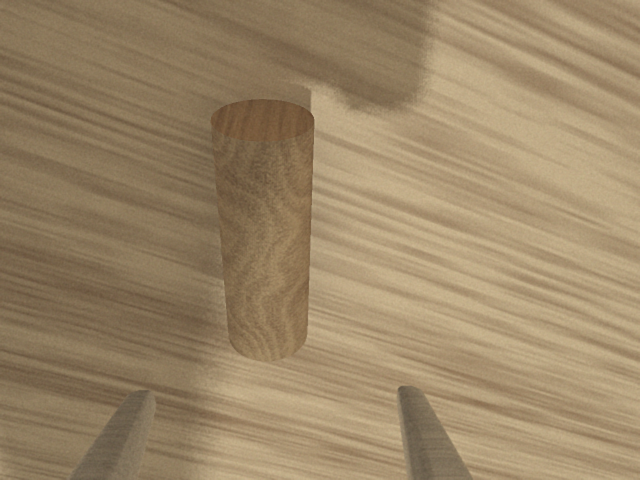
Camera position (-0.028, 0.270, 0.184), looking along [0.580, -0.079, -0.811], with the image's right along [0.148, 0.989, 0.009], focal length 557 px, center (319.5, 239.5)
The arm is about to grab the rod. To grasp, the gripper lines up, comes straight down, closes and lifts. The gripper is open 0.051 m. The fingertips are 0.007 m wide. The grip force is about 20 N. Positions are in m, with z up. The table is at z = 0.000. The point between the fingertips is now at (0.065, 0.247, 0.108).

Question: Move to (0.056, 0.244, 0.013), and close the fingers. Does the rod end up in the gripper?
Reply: Yes

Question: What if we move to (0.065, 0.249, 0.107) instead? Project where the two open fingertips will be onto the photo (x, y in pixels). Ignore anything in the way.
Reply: (166, 392) and (406, 388)

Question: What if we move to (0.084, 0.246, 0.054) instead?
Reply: (211, 294) and (376, 292)
